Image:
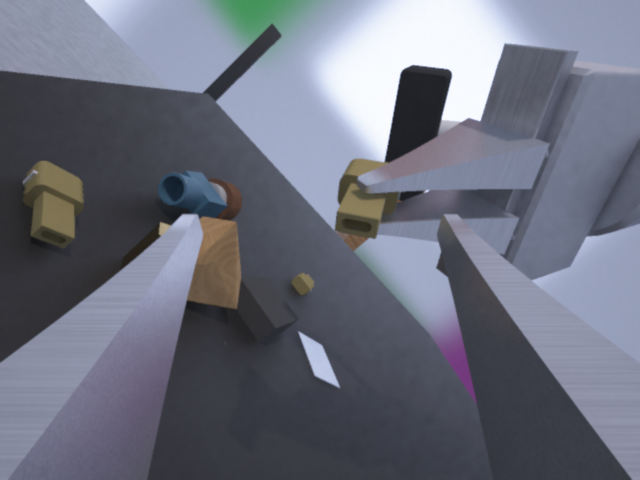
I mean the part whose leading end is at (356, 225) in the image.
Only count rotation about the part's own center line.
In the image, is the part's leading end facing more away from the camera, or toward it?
Toward

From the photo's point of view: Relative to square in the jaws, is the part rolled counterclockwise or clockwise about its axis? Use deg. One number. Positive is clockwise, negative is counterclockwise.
0
